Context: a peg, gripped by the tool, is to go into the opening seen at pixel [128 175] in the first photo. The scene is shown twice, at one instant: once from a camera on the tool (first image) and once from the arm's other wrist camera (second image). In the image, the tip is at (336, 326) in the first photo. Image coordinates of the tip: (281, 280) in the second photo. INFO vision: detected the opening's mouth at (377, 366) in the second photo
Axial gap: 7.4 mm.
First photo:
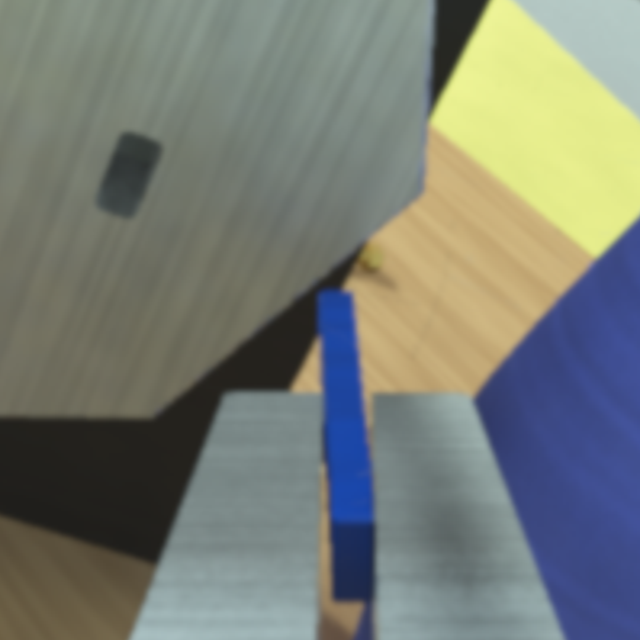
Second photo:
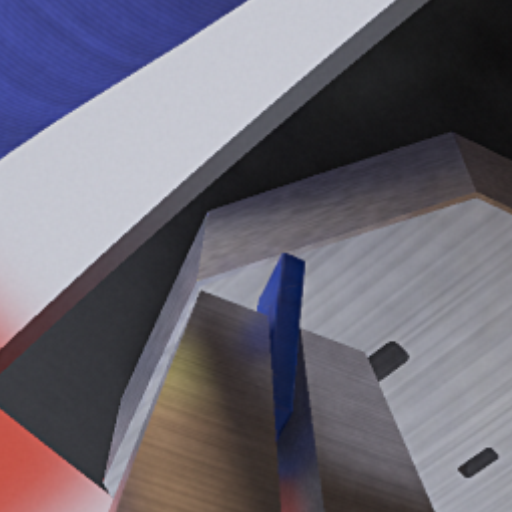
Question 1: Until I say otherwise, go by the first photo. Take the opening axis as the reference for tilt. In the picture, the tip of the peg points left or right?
left
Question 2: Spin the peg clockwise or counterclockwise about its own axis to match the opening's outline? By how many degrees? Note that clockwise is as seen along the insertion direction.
23° clockwise
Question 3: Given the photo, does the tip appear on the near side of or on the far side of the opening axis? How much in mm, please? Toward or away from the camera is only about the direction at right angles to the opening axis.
7 mm to the far side
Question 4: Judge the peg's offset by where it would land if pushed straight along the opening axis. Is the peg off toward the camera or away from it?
away
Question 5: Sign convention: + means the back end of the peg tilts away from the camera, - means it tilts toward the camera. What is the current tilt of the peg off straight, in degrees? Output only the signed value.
-3
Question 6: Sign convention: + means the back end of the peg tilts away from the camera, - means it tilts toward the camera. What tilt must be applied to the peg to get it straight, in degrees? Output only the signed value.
+3
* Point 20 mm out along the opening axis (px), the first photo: (84, 312)
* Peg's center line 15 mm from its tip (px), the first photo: (345, 441)
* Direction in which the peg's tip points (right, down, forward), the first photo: [-0.05, -0.41, 0.91]
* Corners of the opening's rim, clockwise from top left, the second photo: (342, 376), (392, 338), (412, 357), (362, 394)
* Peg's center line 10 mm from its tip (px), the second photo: (275, 330)
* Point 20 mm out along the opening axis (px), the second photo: (391, 469)
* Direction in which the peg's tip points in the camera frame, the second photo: [0.00, -0.52, 0.85]
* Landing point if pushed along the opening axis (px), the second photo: (282, 250)
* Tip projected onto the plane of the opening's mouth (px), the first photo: (337, 277)
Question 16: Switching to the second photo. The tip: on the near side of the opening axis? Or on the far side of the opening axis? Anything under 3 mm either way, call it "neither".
Near side
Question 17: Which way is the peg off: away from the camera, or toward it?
toward
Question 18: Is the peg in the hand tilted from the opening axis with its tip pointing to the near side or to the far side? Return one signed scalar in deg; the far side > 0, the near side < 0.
-1
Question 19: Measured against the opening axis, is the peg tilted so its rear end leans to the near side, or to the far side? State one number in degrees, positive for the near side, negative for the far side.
-1
